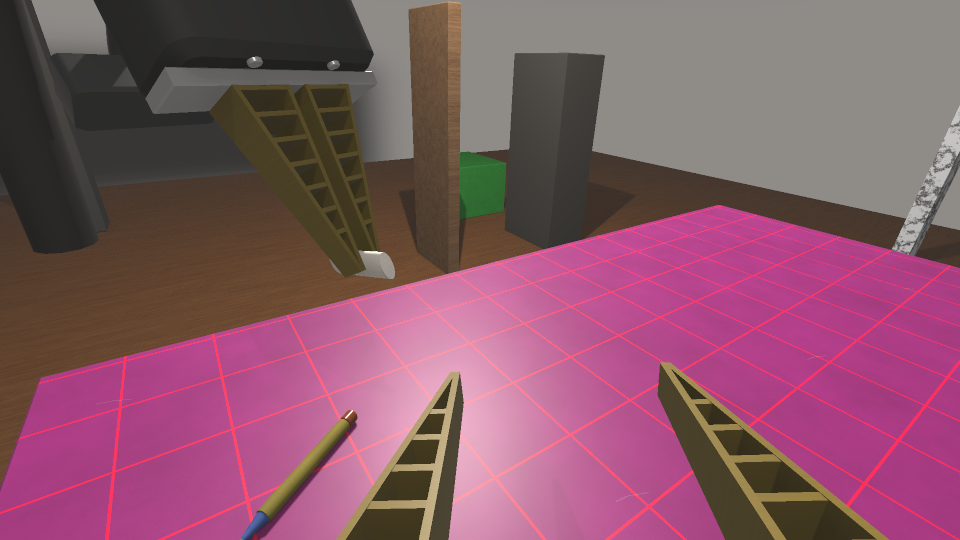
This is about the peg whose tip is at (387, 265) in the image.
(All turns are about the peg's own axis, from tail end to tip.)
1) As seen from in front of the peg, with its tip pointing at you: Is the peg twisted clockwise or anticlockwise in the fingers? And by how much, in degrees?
15° anticlockwise

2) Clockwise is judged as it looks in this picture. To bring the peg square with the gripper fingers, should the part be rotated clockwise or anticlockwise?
Clockwise
